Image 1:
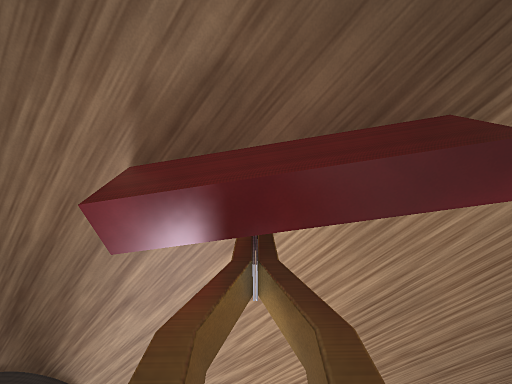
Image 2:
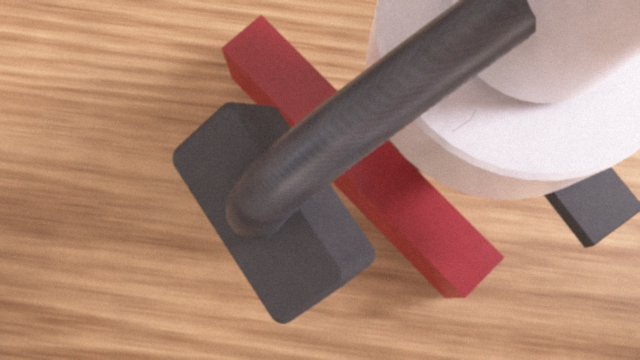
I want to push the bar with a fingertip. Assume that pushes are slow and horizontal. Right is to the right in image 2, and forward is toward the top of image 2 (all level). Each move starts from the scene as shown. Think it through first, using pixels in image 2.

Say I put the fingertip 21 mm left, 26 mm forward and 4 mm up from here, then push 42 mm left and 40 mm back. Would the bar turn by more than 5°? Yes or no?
Center of mass: (354, 158)
Path: (387, 85) to (292, 172)
Looking along the push, its line passes 15 mm right of the center of mass.
Pushing on the right turns it counterclockwise.
Answer: Yes

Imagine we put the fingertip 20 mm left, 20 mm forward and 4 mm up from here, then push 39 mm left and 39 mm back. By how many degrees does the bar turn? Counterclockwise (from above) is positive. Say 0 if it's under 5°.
Center of mass: (354, 158)
Path: (391, 100) to (303, 185)
Looking along the push, its line passes 8 mm right of the center of mass.
Pushing on the right turns it counterclockwise.
Answer: 30
